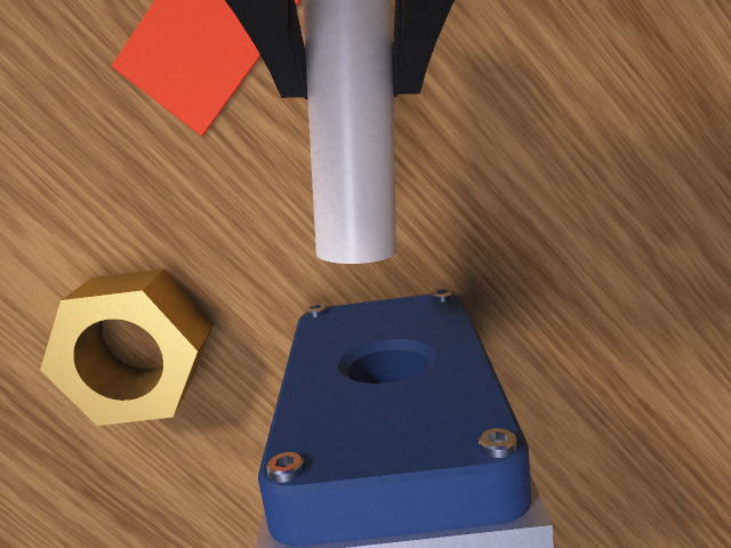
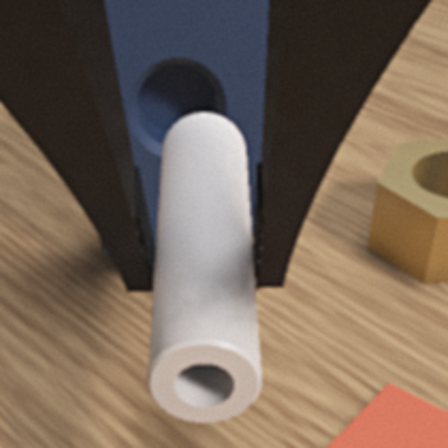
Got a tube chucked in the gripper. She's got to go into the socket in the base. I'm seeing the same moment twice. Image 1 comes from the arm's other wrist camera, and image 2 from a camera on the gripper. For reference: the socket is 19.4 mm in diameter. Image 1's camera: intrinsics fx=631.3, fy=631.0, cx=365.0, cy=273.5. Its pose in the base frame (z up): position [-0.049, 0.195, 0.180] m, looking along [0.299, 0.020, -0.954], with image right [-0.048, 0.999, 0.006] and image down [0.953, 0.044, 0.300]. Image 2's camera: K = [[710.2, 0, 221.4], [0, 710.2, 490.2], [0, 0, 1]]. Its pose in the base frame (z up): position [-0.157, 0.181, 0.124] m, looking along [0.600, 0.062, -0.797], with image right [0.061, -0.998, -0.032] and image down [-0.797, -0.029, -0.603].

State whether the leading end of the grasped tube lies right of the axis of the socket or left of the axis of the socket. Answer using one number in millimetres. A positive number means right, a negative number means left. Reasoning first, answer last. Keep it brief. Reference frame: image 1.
Tip at [356, 252], socket at [386, 359]
Gap along the axis ≈ 27.9 mm
Pushed straight in, it lands at [371, 367]
Its miss has a component of 15.9 px left
Scale that way ≈ 4.28 px/mm
Offset = 15.9 / 4.28 = 3.7 mm
Final answer: -3.7
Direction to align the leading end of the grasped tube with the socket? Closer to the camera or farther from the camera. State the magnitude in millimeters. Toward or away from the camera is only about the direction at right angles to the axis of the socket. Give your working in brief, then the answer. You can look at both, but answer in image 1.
Image 1: tip at [356, 252], socket at [386, 359]
Image 2: tip at [204, 155], socket at [178, 111]
Let g be the gap along the axis, d the offset away from image 1's camera, and s the offset to the right in image 1
s ≈ -3.7 mm
In image 1 it looks 23.9 mm out along the axis: 0.9 g + 0.43 d + 0.01 s = 23.9
In image 2 it looks 8.9 mm out along the axis: 0.42 g + 0.91 d - 0.05 s = 8.9
Solving: g = 28.3 mm, d = -3.5 mm
Final answer: Farther, 3.5 mm
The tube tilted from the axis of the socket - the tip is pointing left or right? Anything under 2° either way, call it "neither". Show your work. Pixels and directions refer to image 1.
Tip at [356, 252]
30 mm back along its center line: [351, 110]
If it were straight, that would be at [336, 111]
The difference has a component of 14.3 px right
At about 4.9 px/mm, that's 14.3 / 4.9 = 2.9 mm
Its tail end leans asin(2.9 / 30) = 6° that way, so its tip points left
Final answer: Left
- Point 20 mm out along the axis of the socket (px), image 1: [376, 279]
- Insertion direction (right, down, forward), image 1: [0.13, 0.95, 0.30]
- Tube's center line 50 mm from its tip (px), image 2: [204, 309]
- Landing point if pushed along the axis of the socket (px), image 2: [192, 95]
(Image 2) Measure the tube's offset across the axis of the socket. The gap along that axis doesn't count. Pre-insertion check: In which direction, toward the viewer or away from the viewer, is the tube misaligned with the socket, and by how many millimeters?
Toward the viewer, 2.9 mm
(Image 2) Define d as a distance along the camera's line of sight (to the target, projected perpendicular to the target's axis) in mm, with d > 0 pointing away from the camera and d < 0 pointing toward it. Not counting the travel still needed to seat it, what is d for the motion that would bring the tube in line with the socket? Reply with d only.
2.9
